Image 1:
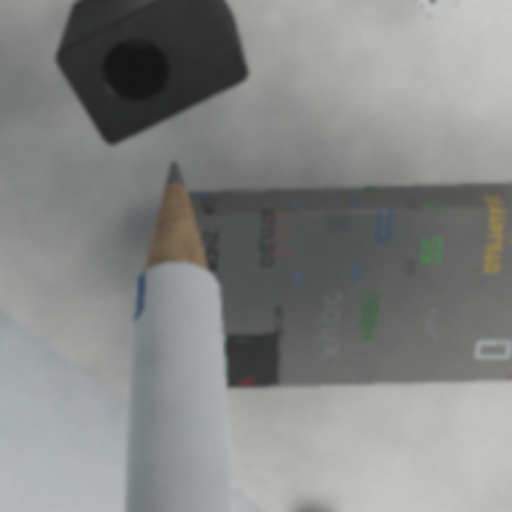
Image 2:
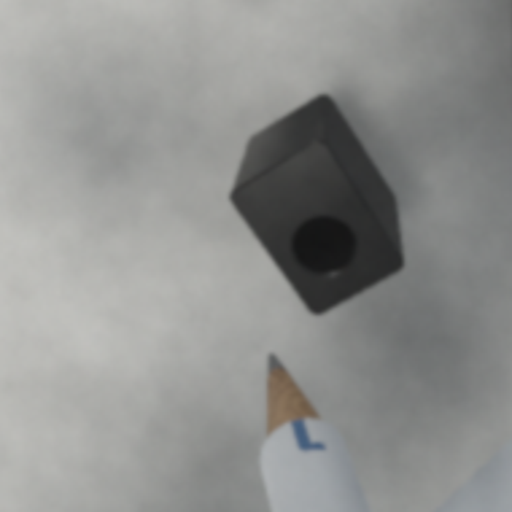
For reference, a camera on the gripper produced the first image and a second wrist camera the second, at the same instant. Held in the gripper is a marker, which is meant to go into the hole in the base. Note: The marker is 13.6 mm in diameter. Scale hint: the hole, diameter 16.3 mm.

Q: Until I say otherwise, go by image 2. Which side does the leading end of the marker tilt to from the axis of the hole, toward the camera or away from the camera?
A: Away

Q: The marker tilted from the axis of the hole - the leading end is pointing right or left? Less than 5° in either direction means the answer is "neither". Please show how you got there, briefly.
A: Leading end at (271, 356)
30 mm back along its center line: (300, 446)
If it were straight, that would be at (257, 451)
The difference has a component of 42.3 px right
At about 6.23 px/mm, that's 42.3 / 6.23 = 6.8 mm
Its tail end leans asin(6.8 / 30) = 13° that way, so its leading end points left
So: Left

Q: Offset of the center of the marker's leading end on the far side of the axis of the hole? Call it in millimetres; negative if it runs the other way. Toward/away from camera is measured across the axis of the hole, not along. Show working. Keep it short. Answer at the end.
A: Image 2: leading end at (271, 356), hole at (324, 246)
Image 1: leading end at (174, 163), hole at (135, 71)
Let g be the gap along the axis, d the offset away from image 2's camera, and s the offset to the right in image 2
s ≈ -9.0 mm
In image 2 it looks 21.4 mm out along the axis: 0.4 g + 0.91 d + 0.04 s = 21.4
In image 1 it looks 8.5 mm across the axis (right is positive): -1.0 d - 0.1 s = 8.5
Solving: g = 71.7 mm, d = -7.6 mm
So: -7.6

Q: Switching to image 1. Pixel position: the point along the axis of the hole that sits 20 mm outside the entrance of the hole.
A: (133, 99)

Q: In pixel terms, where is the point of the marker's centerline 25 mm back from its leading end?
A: (175, 260)

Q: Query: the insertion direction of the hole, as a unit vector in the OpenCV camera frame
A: [0.00, -0.37, 0.93]

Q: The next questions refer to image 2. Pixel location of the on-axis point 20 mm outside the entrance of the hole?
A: (322, 279)

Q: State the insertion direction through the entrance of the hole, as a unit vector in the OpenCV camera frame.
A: [0.00, -0.37, 0.93]

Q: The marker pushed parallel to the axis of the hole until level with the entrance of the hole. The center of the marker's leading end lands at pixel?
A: (293, 216)

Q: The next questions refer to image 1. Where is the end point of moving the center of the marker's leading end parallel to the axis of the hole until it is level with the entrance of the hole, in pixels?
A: (171, 43)

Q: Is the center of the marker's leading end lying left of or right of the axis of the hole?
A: Right
